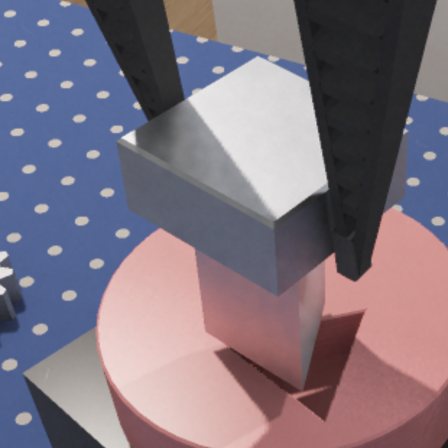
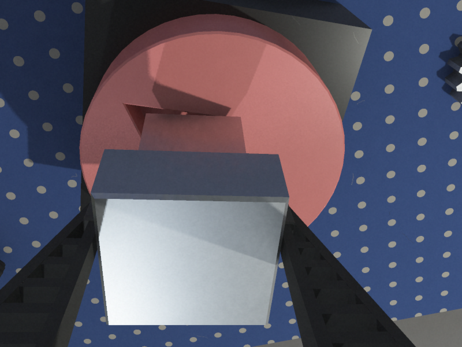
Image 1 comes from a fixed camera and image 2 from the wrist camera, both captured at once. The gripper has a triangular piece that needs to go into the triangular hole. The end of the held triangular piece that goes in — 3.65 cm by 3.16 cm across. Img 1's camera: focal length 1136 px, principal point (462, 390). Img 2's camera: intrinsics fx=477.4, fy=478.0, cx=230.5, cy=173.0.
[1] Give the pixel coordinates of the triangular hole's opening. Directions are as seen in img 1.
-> (303, 355)

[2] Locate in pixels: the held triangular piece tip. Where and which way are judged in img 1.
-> (278, 343)

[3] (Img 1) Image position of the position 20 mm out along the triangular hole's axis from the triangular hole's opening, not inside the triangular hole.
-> (298, 307)

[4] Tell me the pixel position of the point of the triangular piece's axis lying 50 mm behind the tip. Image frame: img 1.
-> (269, 206)

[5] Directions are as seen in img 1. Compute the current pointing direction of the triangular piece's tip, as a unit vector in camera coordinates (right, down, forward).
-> [-0.08, 0.67, 0.74]

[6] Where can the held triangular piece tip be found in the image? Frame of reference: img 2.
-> (193, 137)

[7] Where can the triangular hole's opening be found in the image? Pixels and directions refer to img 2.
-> (176, 139)

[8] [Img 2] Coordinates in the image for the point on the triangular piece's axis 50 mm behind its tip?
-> (191, 216)

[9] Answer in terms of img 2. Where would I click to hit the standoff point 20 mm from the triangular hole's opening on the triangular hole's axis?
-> (174, 164)

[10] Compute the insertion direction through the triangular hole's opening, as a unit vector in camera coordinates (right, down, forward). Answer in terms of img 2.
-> [-0.07, -0.52, 0.85]

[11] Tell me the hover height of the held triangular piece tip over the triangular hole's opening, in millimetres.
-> 3.1 mm

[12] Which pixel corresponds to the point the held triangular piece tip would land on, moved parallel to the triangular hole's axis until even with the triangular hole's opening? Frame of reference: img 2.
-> (193, 133)

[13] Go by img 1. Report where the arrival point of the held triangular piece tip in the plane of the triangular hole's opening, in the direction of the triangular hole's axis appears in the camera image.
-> (279, 350)

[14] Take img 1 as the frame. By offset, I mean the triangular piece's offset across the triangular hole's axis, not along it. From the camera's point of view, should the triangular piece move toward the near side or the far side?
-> Toward the near side.

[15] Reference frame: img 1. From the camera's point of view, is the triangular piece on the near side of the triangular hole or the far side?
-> The far side.

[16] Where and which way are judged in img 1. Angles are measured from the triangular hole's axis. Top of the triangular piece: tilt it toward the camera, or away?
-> Toward

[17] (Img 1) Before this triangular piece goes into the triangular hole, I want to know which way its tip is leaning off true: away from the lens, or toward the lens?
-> Toward the lens

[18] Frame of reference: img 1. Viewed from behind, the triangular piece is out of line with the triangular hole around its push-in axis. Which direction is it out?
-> Counterclockwise

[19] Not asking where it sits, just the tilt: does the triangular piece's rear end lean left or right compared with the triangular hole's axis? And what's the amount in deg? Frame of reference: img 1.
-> Right, 3 degrees

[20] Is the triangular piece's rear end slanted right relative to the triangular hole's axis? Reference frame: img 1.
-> Yes

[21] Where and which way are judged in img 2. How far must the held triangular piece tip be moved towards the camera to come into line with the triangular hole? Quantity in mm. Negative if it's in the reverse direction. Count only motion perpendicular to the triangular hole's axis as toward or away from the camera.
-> -3.1

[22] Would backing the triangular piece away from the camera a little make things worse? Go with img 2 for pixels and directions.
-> No

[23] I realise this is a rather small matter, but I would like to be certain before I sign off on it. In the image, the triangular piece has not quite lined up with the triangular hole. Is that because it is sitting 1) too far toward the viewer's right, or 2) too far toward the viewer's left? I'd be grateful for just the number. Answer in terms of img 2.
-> 1
